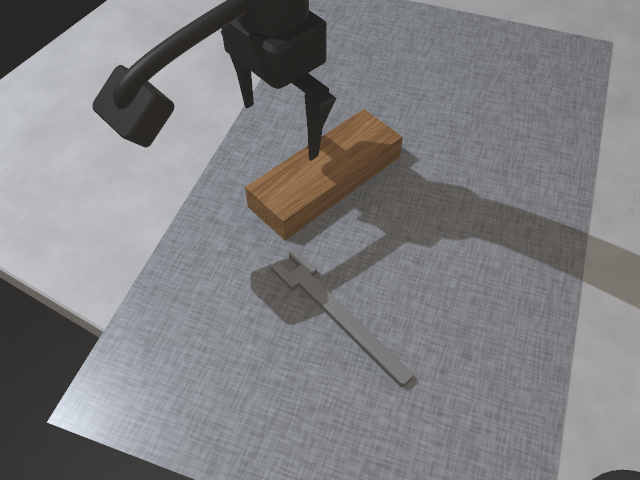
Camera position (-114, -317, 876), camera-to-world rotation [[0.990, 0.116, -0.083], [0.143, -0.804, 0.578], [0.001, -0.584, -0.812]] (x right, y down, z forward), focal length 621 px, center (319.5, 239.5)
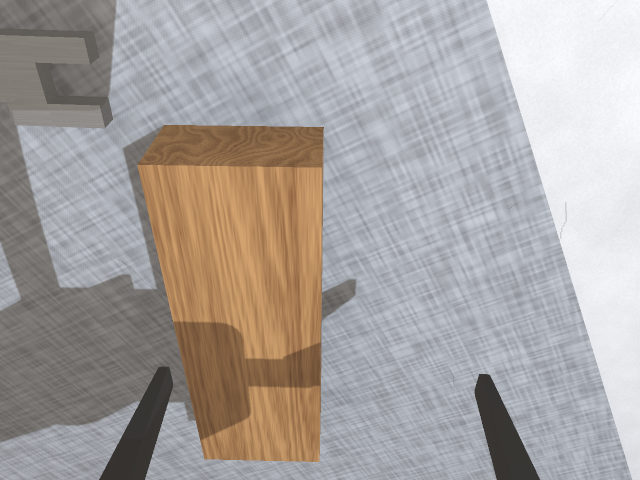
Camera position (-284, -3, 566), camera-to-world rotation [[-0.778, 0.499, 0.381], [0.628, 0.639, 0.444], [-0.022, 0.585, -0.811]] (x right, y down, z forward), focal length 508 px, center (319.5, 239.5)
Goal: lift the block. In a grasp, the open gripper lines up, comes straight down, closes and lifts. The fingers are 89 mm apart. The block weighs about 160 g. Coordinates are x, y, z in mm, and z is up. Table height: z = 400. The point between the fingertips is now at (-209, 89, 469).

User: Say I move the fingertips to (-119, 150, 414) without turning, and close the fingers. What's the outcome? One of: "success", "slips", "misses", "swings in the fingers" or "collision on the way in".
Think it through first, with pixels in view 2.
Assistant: Open fingertips: (172, 421) and (350, 425)
Their height above the table: 14 mm
Way in: clear.
The fingers overlap it by 16 mm from their tips.
Width at the pads: 55 mm
Once gripped, the pads press on it head-on.
Weight: about 160 g
Center of mass: (254, 320), 73 mm horizontally from the middle of where it's gripped
The pads can hold that.
Answer: success
